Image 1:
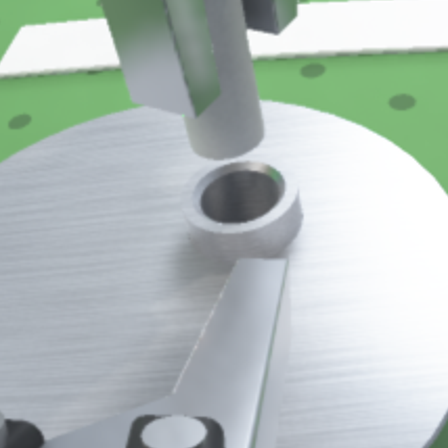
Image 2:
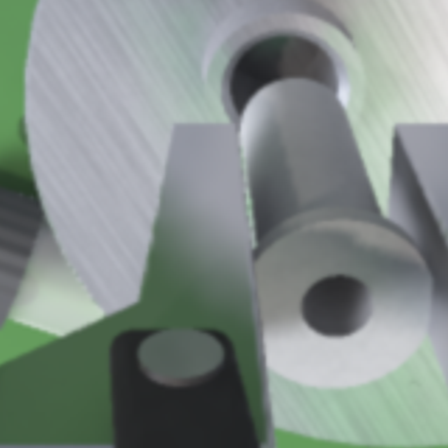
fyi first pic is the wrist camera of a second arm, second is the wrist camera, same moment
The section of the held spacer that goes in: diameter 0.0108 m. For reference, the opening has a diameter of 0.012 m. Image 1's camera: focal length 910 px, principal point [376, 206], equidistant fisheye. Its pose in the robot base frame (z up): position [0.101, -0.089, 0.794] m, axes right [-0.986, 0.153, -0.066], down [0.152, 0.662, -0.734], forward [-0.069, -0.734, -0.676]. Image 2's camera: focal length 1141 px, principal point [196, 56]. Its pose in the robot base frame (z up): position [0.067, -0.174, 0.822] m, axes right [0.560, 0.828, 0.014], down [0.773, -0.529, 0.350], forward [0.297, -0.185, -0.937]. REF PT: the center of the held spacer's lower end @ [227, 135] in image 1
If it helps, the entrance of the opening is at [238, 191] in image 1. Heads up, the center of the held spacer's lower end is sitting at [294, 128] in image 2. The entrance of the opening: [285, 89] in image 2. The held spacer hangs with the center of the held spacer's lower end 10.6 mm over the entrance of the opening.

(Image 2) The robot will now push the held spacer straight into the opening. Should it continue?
Yes. It's lined up and straight, so guide it straight in.
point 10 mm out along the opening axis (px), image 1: [226, 138]
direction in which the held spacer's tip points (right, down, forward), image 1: [0.07, 0.73, 0.68]
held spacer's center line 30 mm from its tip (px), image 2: [334, 292]
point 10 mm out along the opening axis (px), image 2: [293, 127]
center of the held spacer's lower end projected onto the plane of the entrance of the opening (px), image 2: [285, 88]
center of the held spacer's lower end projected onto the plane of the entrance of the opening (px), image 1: [239, 191]
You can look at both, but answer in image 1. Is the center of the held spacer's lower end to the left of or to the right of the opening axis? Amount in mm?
right, 0.1 mm
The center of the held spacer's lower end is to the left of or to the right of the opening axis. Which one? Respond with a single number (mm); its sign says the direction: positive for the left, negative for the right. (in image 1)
-0.1
